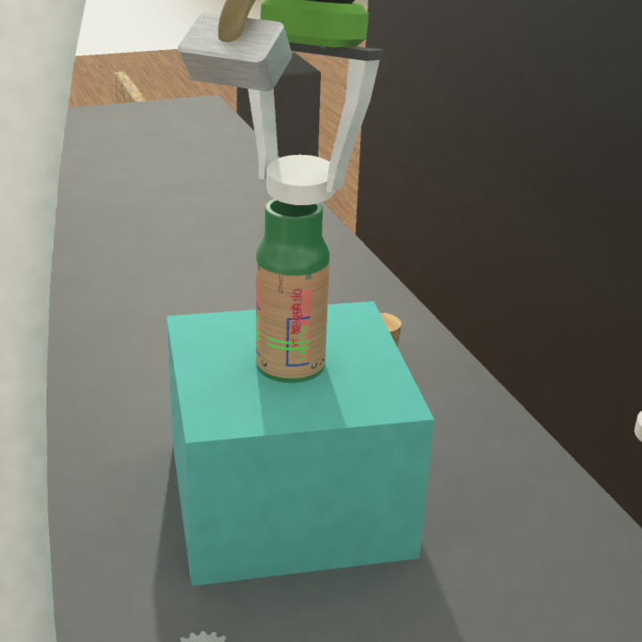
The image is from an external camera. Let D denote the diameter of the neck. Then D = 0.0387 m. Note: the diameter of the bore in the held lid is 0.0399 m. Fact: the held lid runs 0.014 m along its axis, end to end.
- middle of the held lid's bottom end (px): [301, 189]
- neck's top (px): [293, 206]
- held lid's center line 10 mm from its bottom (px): [301, 175]
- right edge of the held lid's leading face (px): [335, 189]
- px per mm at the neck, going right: 1.5
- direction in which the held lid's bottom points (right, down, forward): [-0.03, 0.82, 0.57]
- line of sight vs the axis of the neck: 66°
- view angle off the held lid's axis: 63°
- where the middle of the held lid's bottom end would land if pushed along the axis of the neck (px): [300, 208]
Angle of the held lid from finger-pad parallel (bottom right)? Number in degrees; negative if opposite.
-3
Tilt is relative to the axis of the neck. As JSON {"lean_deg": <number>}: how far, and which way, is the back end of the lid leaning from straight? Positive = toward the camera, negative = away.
{"lean_deg": 5}
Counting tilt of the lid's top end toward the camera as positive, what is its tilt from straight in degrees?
5°
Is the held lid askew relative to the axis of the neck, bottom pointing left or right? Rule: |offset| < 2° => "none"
none
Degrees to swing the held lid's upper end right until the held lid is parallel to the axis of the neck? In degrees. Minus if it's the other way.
0
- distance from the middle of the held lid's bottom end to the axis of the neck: 5.1 mm
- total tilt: 5°
